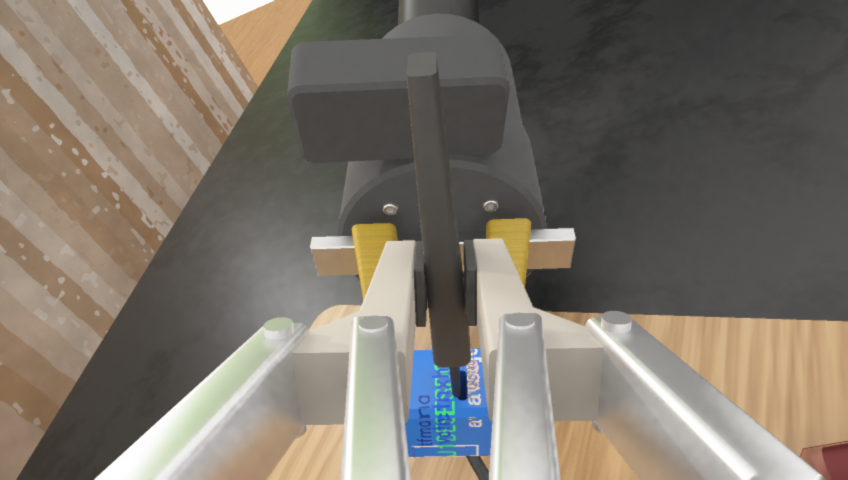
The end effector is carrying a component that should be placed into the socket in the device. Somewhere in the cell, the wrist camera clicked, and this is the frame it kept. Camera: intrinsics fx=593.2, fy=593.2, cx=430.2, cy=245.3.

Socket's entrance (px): [462, 385]
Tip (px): [456, 383]
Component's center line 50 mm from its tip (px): [441, 243]
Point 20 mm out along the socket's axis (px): [460, 336]
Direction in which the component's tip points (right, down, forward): [0.09, 0.75, 0.65]
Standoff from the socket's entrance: 0.5 mm
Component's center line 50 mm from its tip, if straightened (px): [451, 242]
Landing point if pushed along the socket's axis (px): [456, 384]
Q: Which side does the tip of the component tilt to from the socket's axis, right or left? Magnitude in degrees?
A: Right, 3 degrees
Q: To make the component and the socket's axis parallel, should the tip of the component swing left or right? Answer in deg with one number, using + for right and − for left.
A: -3
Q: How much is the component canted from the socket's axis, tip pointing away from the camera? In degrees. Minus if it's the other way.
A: 0
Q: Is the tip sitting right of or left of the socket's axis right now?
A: Left
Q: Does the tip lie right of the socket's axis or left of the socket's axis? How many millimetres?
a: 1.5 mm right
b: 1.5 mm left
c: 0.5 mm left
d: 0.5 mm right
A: b
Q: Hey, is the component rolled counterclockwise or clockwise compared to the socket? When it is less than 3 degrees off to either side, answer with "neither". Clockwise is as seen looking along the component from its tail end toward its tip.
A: neither
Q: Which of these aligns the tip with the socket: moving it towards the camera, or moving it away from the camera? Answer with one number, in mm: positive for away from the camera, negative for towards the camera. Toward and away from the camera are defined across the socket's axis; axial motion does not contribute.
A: -0.3
